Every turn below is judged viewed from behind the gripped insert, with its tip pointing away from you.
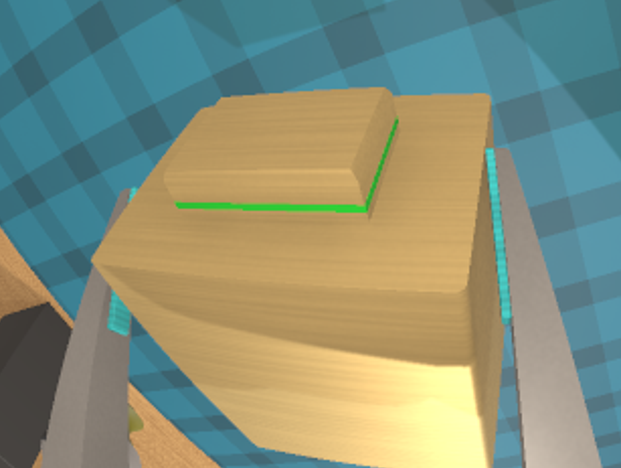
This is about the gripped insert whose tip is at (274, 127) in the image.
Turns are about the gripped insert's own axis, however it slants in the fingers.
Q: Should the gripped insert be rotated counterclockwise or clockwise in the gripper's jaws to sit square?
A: clockwise
